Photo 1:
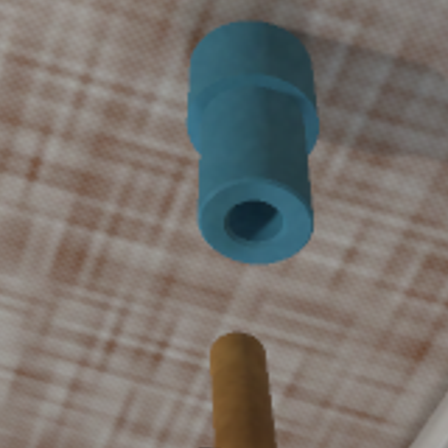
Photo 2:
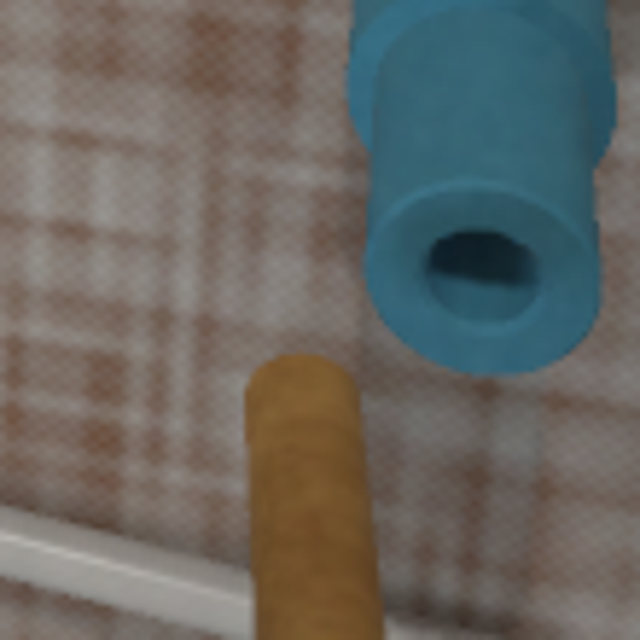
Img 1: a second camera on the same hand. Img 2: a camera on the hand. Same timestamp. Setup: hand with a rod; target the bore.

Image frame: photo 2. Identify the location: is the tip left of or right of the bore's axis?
Left
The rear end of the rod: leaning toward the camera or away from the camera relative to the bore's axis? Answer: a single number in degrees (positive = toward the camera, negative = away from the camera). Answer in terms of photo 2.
-2
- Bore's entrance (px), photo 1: (255, 224)
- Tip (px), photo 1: (237, 354)
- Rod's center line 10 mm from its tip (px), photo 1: (244, 428)
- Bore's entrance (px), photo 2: (482, 283)
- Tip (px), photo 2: (302, 400)
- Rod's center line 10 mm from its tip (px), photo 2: (313, 553)
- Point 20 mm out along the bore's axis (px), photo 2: (485, 561)
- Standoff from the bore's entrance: 10.5 mm
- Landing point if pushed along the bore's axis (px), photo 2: (314, 268)
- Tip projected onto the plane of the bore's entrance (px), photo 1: (237, 281)
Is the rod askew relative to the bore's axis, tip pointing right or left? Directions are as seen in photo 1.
Left
